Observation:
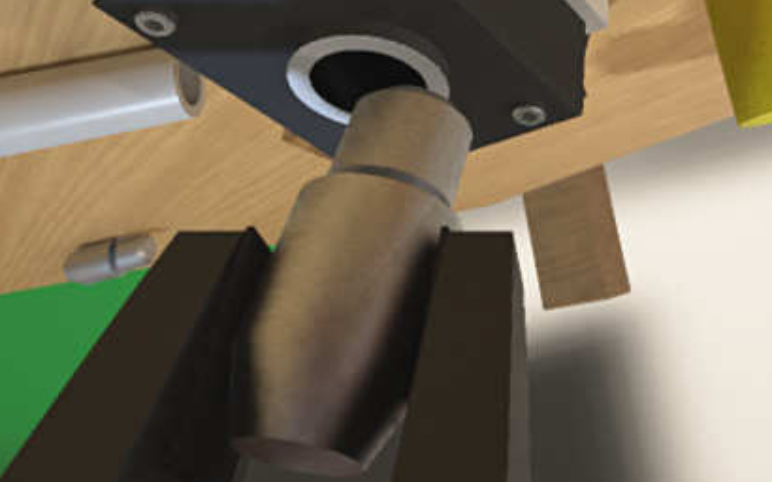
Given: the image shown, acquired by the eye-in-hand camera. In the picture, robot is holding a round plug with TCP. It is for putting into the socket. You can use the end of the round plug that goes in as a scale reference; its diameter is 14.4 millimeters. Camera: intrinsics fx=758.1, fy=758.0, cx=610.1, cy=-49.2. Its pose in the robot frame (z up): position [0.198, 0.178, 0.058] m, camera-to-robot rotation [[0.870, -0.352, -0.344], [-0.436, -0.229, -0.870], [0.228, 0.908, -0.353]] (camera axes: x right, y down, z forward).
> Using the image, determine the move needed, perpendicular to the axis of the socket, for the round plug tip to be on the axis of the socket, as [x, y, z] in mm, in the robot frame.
[-7.4, 2.0, -1.0]
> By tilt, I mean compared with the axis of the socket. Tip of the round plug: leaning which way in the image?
Right
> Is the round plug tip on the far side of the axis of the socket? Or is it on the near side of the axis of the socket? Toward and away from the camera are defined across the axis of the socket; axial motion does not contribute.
near side
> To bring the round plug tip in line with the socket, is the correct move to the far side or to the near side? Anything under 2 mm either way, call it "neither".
far side
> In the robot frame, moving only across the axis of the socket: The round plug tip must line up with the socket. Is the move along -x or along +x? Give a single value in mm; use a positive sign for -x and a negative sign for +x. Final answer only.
7.4
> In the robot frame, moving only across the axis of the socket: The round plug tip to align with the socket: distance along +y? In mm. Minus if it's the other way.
2.0
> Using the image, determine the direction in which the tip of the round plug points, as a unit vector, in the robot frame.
[0.09, -0.52, -0.85]
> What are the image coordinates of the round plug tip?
[418, 110]
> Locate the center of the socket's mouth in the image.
[369, 85]
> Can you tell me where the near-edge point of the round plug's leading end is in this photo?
[425, 88]
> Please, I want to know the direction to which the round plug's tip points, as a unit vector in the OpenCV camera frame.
[0.11, -0.69, 0.72]
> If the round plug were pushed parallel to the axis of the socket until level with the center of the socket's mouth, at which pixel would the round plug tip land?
[425, 77]
